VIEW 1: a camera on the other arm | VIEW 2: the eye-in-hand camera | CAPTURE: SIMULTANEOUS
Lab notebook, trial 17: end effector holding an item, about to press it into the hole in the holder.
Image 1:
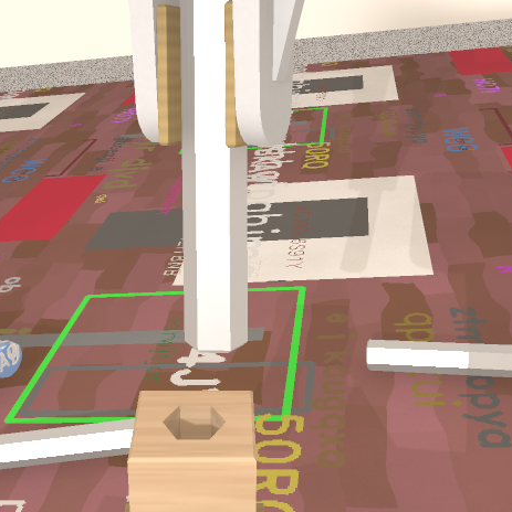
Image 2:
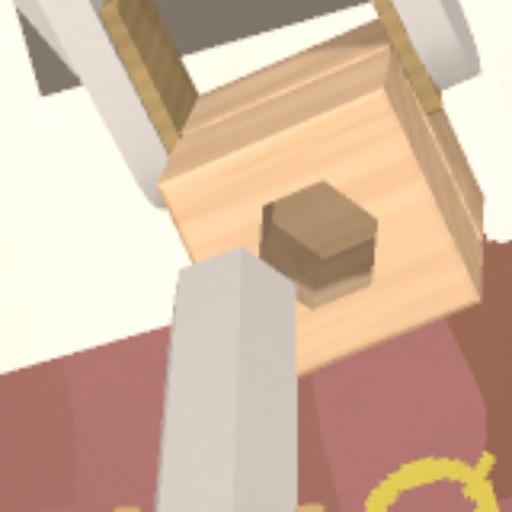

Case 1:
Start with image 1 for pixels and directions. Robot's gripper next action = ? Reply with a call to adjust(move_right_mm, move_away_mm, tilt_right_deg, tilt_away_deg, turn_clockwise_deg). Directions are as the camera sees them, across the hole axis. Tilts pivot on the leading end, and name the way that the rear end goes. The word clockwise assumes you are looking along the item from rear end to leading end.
adjust(-3.1, 3.0, 0, -12, -3)
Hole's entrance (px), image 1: (194, 421)
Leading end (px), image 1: (216, 344)
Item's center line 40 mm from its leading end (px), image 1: (213, 42)
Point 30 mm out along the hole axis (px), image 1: (191, 229)
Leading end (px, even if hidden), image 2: (233, 302)
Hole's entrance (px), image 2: (317, 245)
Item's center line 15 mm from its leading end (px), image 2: (227, 449)
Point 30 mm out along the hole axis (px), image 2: (273, 430)
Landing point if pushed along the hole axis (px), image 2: (257, 225)
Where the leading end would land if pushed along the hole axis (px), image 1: (216, 434)

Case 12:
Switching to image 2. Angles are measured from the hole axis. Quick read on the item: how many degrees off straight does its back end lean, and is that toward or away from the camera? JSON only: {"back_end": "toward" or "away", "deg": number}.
{"back_end": "away", "deg": 9}

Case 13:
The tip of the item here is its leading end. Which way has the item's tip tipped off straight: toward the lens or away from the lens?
Toward the lens, by 9°.
